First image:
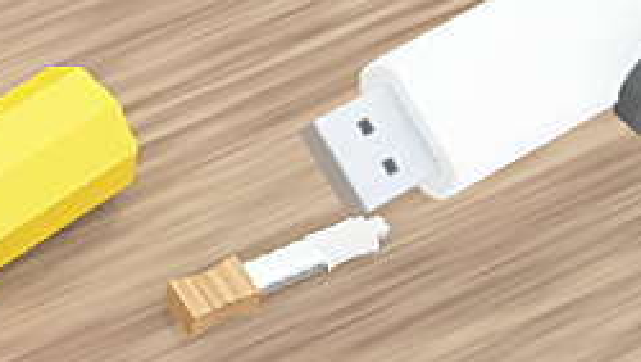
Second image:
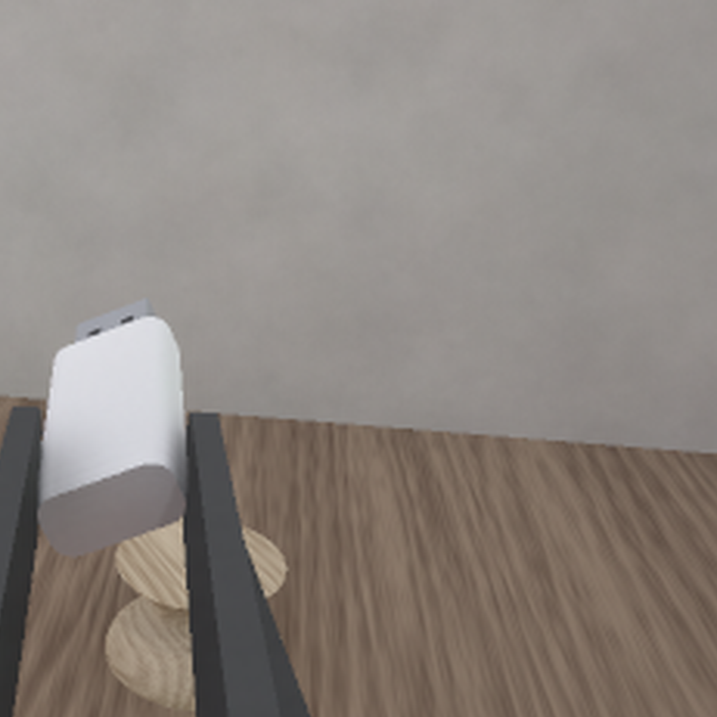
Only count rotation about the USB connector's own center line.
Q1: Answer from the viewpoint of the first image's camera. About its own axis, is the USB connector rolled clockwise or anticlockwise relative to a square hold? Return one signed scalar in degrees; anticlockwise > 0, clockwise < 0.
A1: -25
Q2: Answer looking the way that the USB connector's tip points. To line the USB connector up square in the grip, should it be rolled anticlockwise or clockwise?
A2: clockwise
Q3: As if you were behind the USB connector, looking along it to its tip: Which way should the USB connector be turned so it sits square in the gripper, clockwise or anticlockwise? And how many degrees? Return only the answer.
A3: clockwise, 25°
